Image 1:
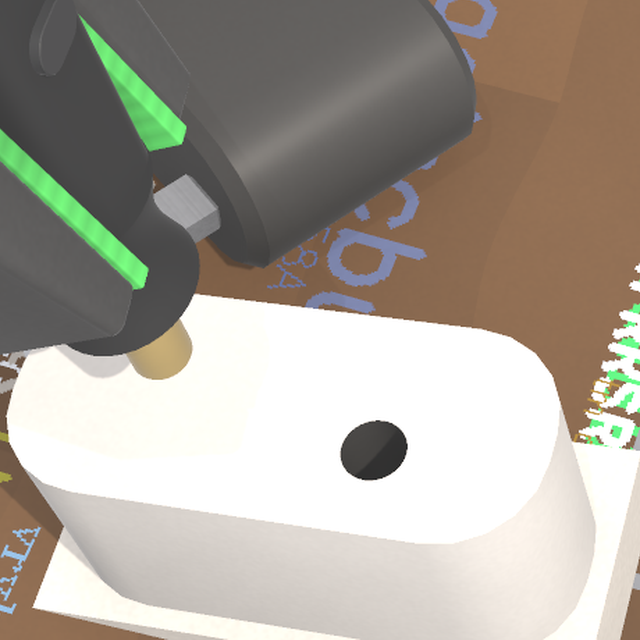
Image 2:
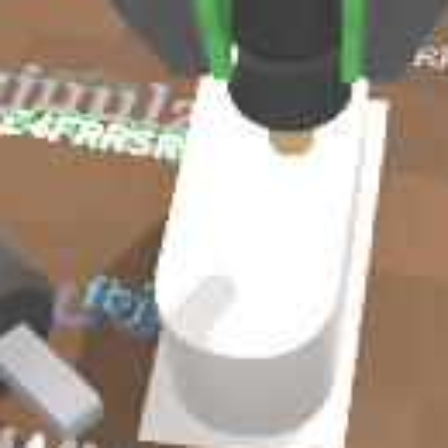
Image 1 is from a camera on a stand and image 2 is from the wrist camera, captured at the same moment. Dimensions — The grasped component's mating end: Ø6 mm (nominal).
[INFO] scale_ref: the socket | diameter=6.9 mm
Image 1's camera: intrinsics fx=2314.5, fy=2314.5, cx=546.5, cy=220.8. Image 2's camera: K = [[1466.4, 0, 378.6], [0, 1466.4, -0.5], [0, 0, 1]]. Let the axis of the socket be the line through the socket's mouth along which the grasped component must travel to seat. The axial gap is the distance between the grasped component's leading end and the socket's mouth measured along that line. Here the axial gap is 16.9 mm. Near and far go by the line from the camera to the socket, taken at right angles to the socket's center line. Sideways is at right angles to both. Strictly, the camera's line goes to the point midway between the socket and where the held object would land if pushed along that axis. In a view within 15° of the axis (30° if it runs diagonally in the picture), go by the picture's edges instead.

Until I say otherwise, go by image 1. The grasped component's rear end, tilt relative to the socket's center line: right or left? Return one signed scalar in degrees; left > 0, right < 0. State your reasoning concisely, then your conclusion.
Tip at (162, 354)
30 mm back along its center line: (59, 170)
If it were straight, that would be at (61, 169)
The difference has a component of 1.7 px left
At about 11.94 px/mm, that's 1.7 / 11.94 = 0.1 mm
Its rear end leans asin(0.1 / 30) = 0° that way
=> 0
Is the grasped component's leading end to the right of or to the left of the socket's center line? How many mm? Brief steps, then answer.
Tip at (162, 354), socket at (373, 450)
Gap along the axis ≈ 16.9 mm
Pushed straight in, it lands at (210, 441)
Its miss has a component of 142.1 px left
Scale that way ≈ 10.04 px/mm
Offset = 142.1 / 10.04 = 14.2 mm
=> 14.2 mm left
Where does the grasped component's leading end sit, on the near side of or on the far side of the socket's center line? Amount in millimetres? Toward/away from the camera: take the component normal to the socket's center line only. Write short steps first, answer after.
Image 1: tip at (162, 354), socket at (373, 450)
Image 2: tip at (291, 139), socket at (300, 104)
Let g be the gap along the axis, d the offset away from image 1's camera, and s the offset to the right in image 1
s ≈ -14.1 mm
In image 1 it looks 16.5 mm out along the axis: 0.53 g + 0.84 d + 0.05 s = 16.5
In image 2 it looks -4.5 mm out along the axis: 0.57 g - 0.42 d + 0.71 s = -4.5
Solving: g = 16.9 mm, d = 9.8 mm
=> 9.8 mm to the far side
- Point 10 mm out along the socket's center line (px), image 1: (351, 399)
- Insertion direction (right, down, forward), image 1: [0.15, 0.57, 0.81]
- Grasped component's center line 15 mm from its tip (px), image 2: (290, 72)
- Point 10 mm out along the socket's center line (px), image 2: (299, 64)
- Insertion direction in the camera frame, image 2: [-0.03, 0.62, 0.78]
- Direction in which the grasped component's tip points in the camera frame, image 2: [-0.03, 0.62, 0.78]
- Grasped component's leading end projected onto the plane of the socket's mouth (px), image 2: (293, 205)
